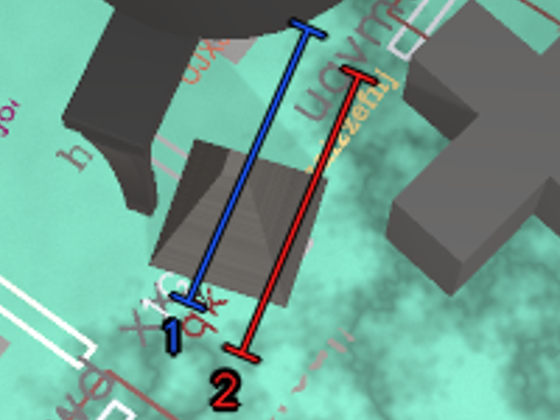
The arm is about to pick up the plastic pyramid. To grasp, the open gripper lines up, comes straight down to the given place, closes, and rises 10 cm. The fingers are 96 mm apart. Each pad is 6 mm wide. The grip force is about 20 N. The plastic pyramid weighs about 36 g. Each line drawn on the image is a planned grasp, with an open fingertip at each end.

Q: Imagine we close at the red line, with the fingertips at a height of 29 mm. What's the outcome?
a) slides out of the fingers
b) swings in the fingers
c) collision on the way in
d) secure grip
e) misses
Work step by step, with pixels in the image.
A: Open fingertips: (241, 353) and (359, 75)
Way in: clear.
Between the pads: nothing. They close 5 mm to the side of it.
Answer: e
